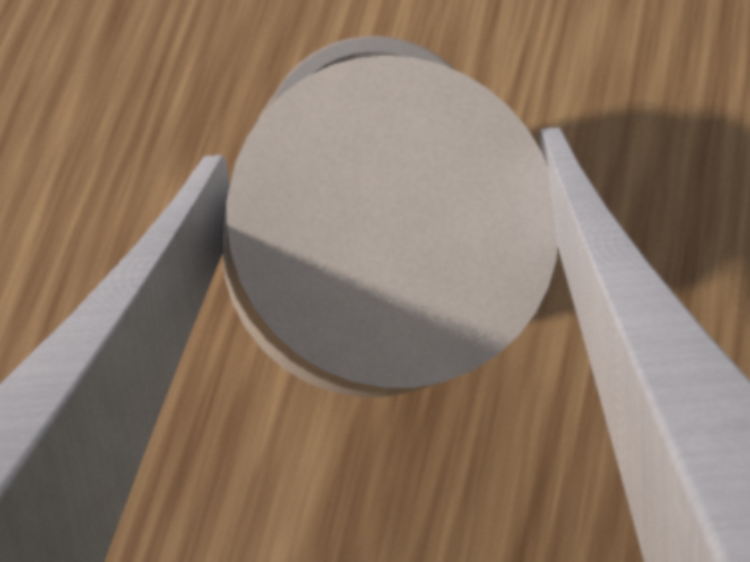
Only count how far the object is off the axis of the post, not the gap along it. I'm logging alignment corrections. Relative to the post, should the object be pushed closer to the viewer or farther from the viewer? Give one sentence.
It should be pushed farther from the viewer.

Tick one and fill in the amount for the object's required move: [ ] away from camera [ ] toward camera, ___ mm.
Away from camera, 26.3 mm

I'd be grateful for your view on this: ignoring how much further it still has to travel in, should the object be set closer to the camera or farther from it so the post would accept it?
farther

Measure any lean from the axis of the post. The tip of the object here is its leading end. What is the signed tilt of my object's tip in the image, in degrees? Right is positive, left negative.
-10°

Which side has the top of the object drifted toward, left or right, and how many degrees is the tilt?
Right, 10°

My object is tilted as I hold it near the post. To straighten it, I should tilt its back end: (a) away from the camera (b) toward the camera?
a

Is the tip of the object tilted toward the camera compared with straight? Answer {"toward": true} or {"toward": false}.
{"toward": false}

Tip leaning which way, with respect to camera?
Away from the camera.
